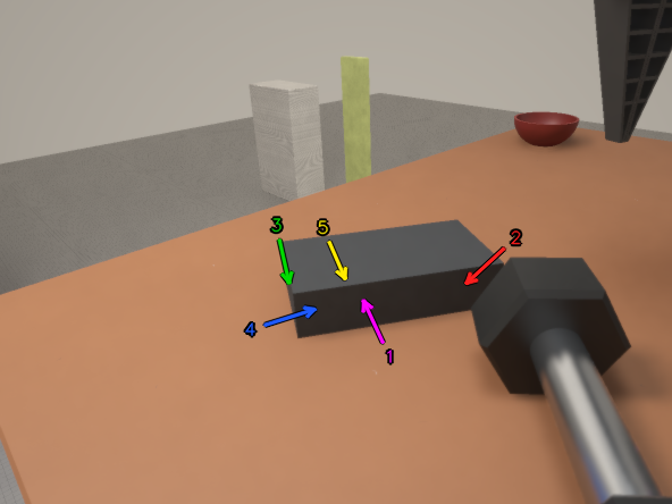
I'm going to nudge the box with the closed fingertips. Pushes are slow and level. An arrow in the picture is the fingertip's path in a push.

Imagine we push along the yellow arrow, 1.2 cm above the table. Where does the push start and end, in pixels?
From [329, 242] to [344, 278]

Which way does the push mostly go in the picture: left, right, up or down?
down

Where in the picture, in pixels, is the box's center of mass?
[386, 272]

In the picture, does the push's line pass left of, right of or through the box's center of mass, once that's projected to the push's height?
Left of it

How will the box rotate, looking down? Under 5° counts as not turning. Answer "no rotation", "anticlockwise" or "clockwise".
anticlockwise
